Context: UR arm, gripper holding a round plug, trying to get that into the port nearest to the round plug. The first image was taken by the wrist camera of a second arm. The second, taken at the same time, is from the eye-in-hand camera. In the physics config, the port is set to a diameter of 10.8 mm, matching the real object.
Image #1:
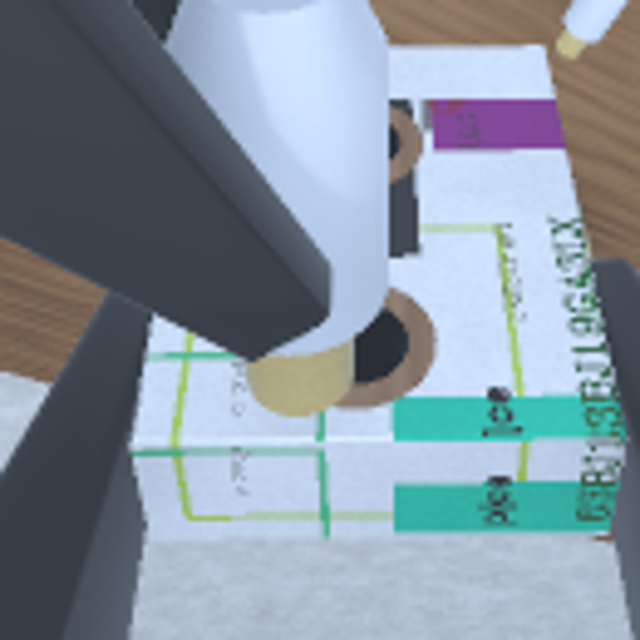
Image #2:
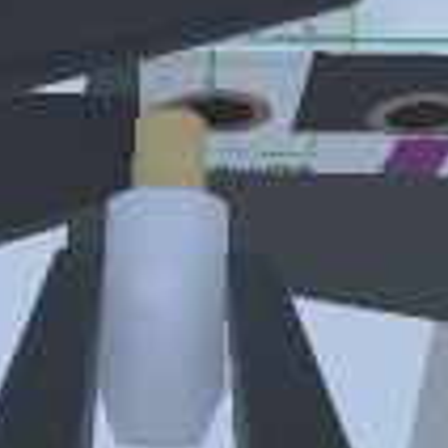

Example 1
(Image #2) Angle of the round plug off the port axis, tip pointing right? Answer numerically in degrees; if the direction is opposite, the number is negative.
1
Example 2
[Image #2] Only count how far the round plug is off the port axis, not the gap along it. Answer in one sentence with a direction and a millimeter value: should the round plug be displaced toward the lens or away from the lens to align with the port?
It should be displaced 5.1 mm away from the lens.
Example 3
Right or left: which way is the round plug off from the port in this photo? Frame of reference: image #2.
It's off to the left.
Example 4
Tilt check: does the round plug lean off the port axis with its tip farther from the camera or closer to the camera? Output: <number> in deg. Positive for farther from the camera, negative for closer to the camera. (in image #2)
0
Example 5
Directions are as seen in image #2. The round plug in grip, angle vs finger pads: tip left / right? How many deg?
Right, 2 degrees
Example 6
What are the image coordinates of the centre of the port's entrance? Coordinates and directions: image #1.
(354, 341)
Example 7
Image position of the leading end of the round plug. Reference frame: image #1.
(301, 381)
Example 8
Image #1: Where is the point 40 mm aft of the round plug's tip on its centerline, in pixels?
(274, 32)
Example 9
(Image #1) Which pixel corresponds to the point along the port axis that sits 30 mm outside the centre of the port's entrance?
(347, 103)
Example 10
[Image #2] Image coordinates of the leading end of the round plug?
(171, 114)
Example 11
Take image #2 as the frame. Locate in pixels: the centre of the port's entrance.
(218, 112)
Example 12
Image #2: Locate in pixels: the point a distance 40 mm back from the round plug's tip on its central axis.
(160, 400)
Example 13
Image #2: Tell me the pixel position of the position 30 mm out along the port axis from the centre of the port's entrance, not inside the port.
(218, 312)
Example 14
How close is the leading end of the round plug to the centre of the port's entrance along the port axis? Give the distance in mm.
2.6 mm
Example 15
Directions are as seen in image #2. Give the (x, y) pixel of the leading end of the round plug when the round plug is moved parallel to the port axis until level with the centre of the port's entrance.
(171, 97)
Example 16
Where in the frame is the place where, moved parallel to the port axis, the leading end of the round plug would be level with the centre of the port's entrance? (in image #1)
(302, 399)
